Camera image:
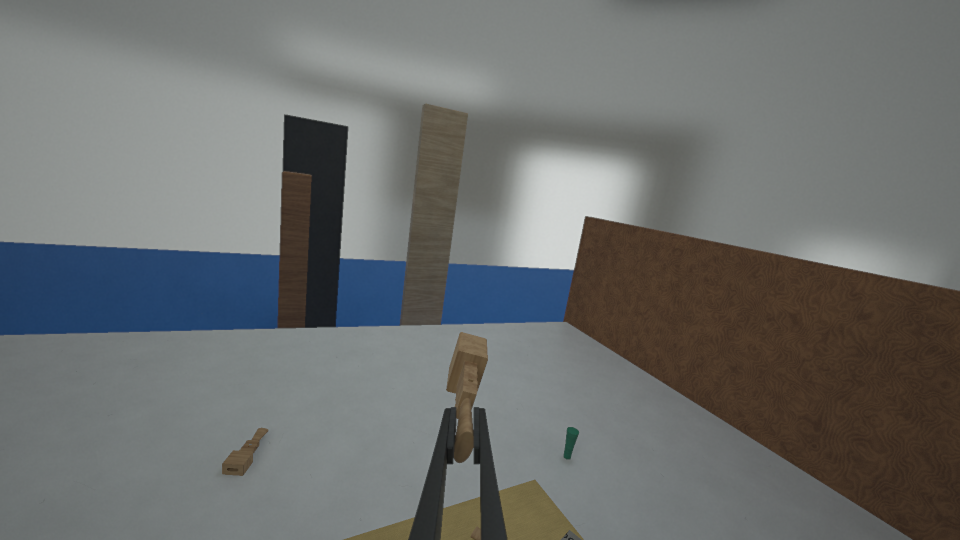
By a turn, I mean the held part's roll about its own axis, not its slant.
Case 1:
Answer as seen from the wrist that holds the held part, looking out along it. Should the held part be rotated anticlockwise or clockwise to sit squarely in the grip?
Anticlockwise
